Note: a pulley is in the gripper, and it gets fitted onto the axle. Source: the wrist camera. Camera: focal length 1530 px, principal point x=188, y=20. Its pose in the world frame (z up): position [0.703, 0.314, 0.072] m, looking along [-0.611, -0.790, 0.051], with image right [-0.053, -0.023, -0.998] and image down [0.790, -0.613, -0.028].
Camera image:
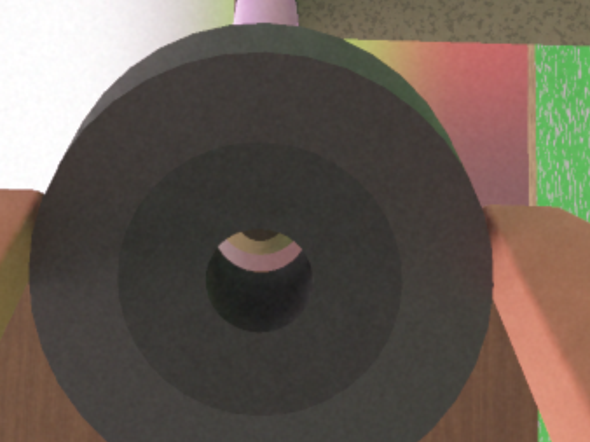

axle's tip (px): x=260, y=217
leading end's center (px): x=260, y=225
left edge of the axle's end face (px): x=235, y=216
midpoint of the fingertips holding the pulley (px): x=260, y=226
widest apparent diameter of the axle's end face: 50 px
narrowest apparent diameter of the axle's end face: 48 px
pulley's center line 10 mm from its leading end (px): x=259, y=260
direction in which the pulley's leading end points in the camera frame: [0.05, -0.16, 0.99]
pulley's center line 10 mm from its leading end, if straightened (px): x=259, y=261
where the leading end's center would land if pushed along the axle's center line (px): x=260, y=217
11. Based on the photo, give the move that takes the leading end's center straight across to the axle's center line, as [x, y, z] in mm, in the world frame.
[0.0, 0.0, 0.1]
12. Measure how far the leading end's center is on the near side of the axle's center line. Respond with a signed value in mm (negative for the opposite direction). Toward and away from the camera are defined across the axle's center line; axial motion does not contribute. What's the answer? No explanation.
0.0
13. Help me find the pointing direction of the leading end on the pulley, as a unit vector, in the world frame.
[-0.73, -0.69, 0.00]
